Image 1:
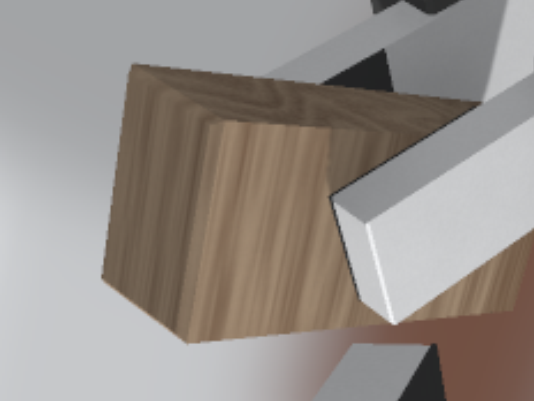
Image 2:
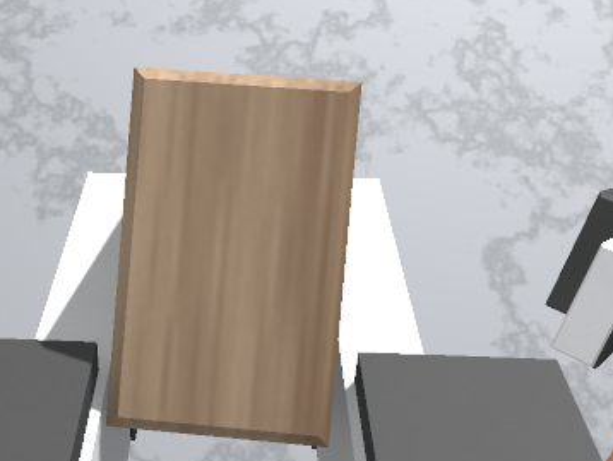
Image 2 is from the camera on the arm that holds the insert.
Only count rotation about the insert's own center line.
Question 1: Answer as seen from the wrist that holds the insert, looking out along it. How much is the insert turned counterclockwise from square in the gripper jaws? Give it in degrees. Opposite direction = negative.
-3
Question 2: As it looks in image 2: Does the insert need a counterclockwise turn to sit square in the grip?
yes
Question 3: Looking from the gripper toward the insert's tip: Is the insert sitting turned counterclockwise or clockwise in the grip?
clockwise
